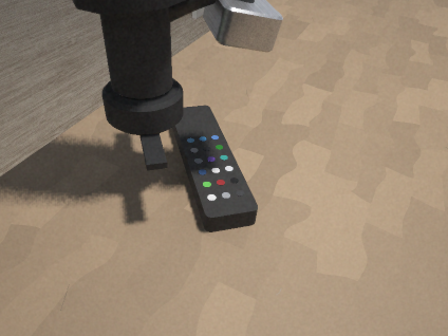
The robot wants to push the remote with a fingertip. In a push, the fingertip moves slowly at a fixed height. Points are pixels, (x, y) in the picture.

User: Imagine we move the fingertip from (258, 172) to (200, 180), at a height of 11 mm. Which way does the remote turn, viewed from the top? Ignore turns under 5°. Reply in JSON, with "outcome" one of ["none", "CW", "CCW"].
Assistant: {"outcome": "CW"}
